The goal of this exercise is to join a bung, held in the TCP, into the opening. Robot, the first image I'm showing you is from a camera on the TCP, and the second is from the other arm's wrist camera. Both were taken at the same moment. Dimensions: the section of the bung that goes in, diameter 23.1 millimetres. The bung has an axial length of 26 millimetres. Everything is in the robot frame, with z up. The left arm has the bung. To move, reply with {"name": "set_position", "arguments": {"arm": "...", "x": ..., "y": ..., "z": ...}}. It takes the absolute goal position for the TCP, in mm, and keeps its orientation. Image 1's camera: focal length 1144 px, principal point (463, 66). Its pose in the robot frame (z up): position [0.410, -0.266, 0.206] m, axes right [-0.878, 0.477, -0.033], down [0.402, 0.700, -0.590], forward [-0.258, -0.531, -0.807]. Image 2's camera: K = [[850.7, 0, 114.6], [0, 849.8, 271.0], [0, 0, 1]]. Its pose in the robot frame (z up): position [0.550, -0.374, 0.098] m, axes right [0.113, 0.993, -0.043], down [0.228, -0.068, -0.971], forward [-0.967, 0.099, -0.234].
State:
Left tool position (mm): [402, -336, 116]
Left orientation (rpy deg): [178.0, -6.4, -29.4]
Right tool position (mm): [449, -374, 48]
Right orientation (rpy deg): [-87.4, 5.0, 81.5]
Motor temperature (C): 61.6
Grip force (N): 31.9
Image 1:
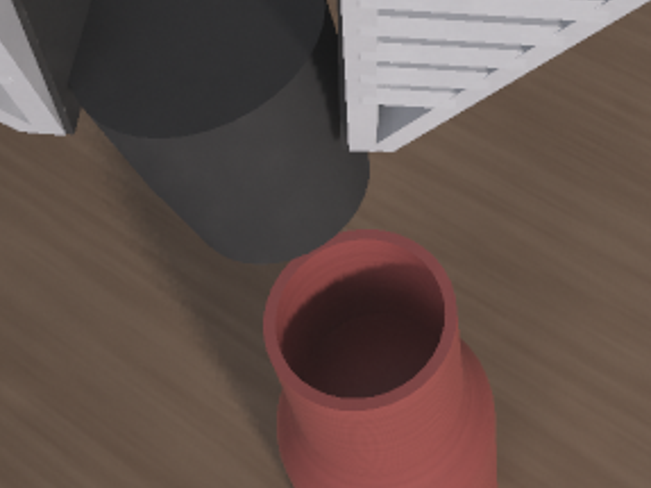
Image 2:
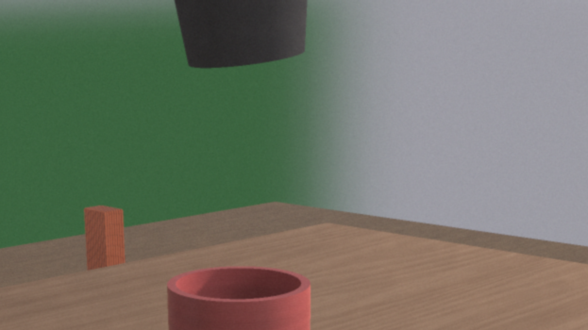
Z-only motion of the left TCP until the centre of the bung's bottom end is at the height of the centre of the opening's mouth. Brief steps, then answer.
Now at [402, -336, 116]
Move by [0, 0, -42]
x: 402 + 0 = 402
y: -336 + 0 = -336
z: 116 - 42 = 74
So: {"name": "set_position", "arguments": {"arm": "left", "x": 402, "y": -336, "z": 74}}
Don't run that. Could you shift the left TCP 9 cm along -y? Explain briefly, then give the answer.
Now at [402, -336, 116]
Move by [0, -90, 0]
x: 402 + 0 = 402
y: -336 - 90 = -426
z: 116 + 0 = 116
So: {"name": "set_position", "arguments": {"arm": "left", "x": 402, "y": -426, "z": 116}}
